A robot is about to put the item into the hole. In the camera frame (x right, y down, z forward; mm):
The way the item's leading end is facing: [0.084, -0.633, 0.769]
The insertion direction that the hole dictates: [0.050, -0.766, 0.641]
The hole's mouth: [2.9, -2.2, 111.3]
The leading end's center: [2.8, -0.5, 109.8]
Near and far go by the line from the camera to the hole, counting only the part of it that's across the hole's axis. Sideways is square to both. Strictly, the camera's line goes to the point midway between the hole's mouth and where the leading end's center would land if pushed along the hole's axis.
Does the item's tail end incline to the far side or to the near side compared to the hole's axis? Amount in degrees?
near side, 11°
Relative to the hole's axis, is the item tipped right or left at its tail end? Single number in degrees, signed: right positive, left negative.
-2
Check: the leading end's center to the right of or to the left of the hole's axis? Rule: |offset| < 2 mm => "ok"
ok
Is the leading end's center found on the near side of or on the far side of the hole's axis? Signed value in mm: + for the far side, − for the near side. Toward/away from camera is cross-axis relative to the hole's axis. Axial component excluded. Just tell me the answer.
-0.1
